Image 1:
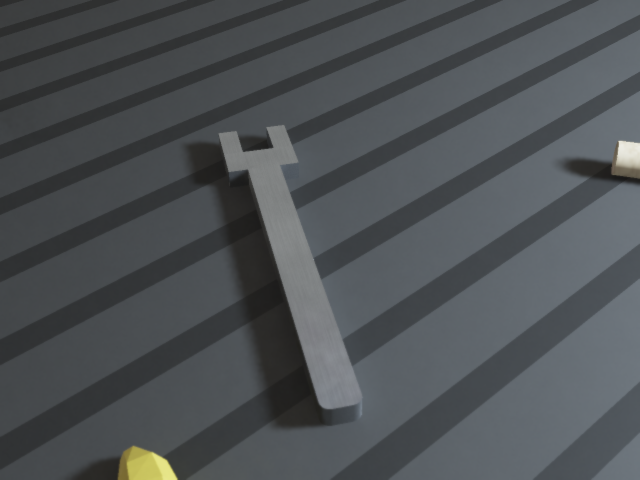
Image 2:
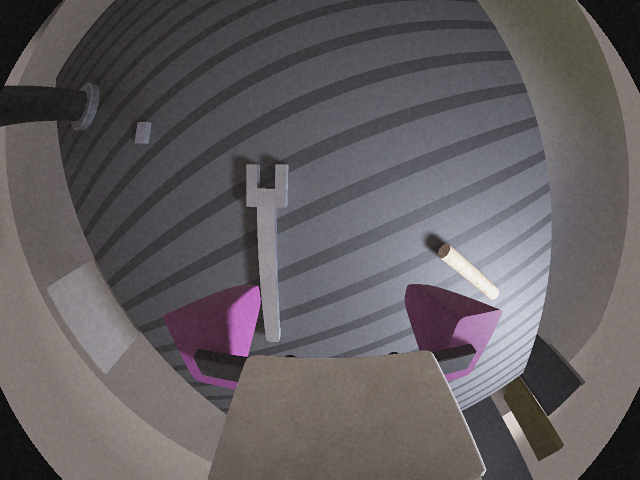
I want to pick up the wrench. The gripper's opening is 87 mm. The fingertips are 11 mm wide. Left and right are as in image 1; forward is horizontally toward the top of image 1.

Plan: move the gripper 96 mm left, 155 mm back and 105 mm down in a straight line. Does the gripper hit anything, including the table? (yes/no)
no
